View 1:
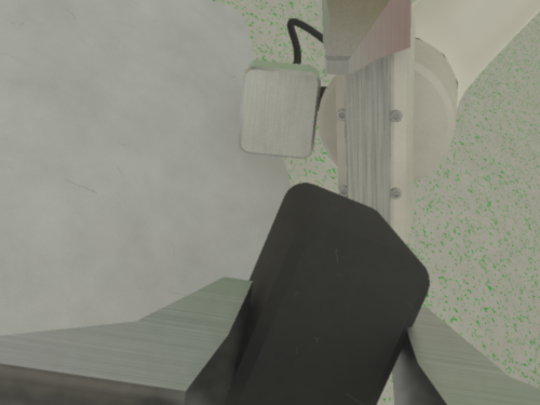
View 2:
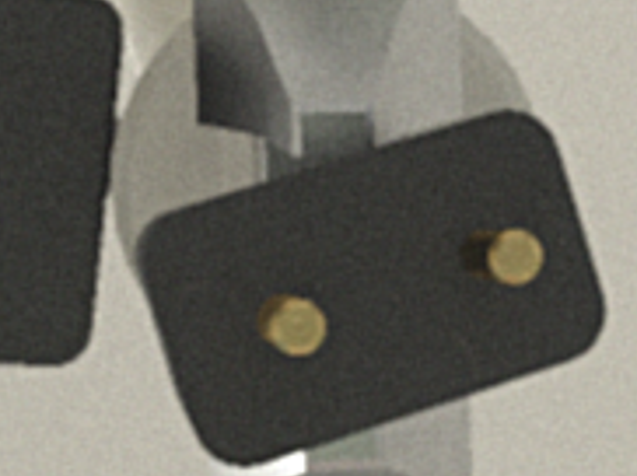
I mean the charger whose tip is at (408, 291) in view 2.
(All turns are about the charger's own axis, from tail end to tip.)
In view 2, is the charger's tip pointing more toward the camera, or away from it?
Toward

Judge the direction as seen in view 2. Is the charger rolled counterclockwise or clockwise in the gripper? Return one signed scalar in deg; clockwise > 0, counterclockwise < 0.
-15

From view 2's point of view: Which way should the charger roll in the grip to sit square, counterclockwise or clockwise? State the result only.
Clockwise

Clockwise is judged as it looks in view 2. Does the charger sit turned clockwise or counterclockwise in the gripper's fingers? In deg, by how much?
Counterclockwise, 15°
